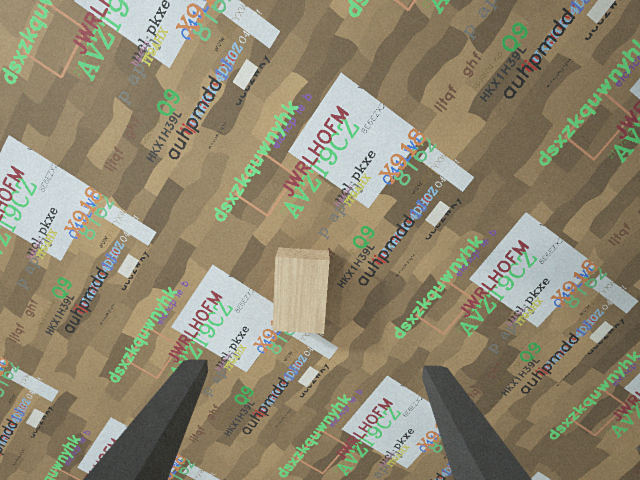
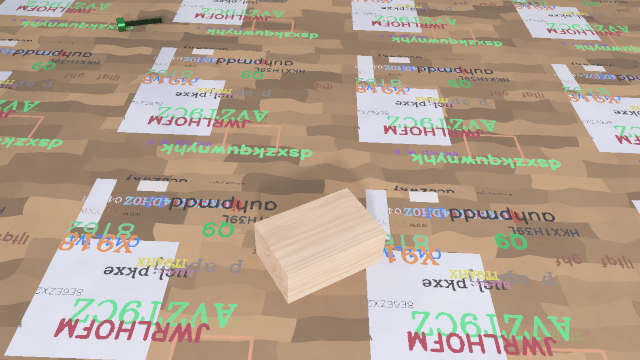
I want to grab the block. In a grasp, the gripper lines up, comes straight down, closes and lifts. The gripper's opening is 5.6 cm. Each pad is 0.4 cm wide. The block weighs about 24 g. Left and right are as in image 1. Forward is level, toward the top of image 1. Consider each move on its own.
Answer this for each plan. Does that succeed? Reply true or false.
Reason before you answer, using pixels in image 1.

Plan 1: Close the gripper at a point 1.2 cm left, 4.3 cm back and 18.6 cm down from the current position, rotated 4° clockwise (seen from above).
Open fingertips: (262, 271) and (341, 279)
Their height above the table: 0.3 cm
Way in: clear.
The fingers overlap it by 1.9 cm from their tips.
Width at the pads: 3.5 cm
Once gripped, the pads press on it head-on.
Weight: about 24 g
Center of mass: (301, 290), 0.8 cm horizontally from the middle of where it's gripped
The pads can hold that.
Answer: true

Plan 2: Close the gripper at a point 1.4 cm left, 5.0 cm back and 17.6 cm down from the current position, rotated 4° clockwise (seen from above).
Open fingertips: (258, 285) and (339, 293)
Their height above the table: 1.3 cm
Way in: clear.
The fingers overlap it by 0.9 cm from their tips.
Width at the pads: 3.4 cm
Once gripped, the pads press on it head-on.
Weight: about 24 g
Center of mass: (301, 290), 0.2 cm horizontally from the middle of where it's gripped
The pads can hold that.
Answer: true

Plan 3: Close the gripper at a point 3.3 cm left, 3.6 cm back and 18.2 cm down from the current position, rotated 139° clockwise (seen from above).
Open fingertips: (242, 291) and (303, 243)
Their height above the table: 0.6 cm
Way in: clear.
The fingers overlap it by 1.5 cm from their tips.
They meet a corner or a slope.
That's too steep for friction to hold.
Answer: false
